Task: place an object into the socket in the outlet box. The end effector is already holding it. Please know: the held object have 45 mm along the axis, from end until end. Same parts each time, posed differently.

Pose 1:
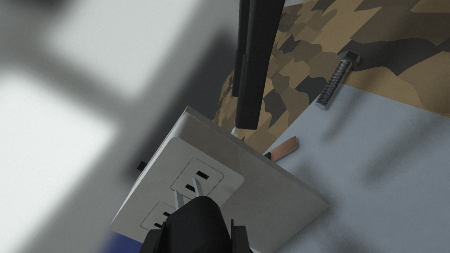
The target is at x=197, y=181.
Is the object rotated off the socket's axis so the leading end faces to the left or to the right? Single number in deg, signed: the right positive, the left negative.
-17.1
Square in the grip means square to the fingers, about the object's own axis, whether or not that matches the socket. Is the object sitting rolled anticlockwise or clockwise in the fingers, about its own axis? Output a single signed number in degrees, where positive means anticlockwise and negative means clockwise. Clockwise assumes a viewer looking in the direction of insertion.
29.1
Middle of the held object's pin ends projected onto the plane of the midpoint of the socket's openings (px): x=189, y=178

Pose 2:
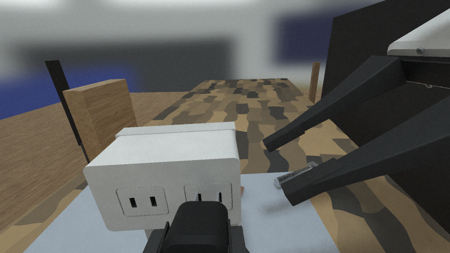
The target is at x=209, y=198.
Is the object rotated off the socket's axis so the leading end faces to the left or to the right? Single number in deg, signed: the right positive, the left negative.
4.0
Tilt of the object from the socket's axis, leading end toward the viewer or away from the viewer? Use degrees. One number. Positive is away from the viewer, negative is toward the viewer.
12.3
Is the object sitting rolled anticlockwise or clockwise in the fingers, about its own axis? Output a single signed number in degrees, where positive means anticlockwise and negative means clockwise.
-0.3
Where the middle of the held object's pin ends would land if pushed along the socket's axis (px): x=207, y=192

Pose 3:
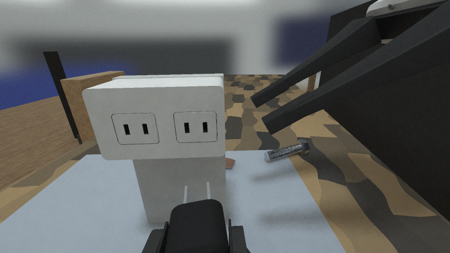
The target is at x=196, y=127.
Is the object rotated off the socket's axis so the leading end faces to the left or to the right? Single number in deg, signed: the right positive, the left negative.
-6.1
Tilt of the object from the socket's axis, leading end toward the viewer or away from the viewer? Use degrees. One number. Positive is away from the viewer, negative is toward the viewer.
1.7
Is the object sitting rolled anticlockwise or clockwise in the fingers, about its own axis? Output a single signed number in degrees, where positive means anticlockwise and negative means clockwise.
5.0
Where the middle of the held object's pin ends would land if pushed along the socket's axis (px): x=202, y=158

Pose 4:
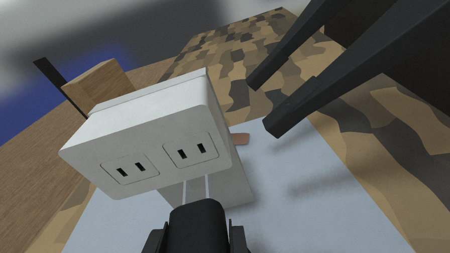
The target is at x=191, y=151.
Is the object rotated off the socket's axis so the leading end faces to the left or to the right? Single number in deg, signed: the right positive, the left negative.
-1.9
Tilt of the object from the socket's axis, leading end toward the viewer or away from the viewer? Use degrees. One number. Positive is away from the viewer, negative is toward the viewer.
1.0
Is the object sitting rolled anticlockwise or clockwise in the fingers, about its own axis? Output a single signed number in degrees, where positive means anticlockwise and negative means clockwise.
14.4
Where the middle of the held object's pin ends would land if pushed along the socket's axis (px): x=197, y=161
